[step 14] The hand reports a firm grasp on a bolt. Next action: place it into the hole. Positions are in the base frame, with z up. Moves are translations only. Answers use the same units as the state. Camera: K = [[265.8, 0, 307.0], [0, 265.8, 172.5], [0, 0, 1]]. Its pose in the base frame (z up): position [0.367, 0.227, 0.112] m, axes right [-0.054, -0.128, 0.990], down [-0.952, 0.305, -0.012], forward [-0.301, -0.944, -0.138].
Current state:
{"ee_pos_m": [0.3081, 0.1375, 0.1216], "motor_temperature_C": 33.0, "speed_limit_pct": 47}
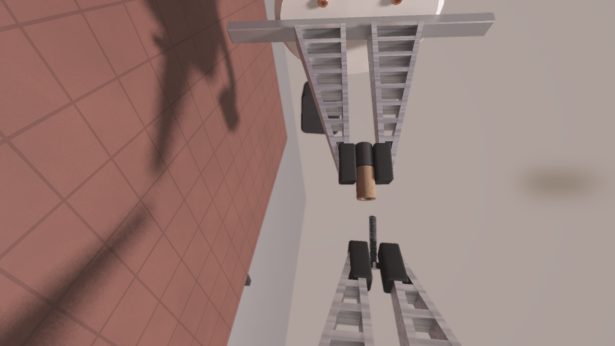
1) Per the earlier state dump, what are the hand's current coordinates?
[0.3081, 0.1375, 0.1216]
